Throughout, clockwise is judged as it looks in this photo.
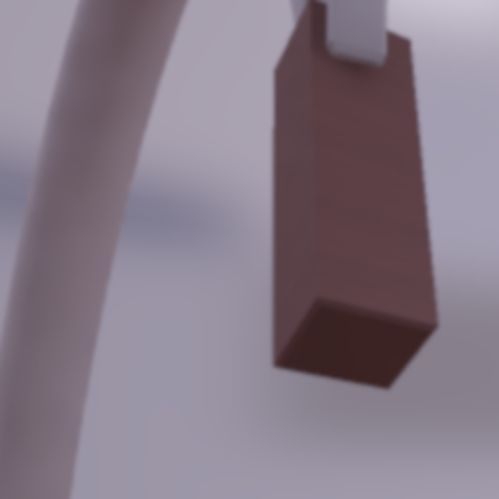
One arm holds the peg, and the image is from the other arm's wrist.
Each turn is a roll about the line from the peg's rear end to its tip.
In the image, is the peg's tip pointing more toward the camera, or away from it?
Toward
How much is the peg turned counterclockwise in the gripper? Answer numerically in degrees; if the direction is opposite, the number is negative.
-11
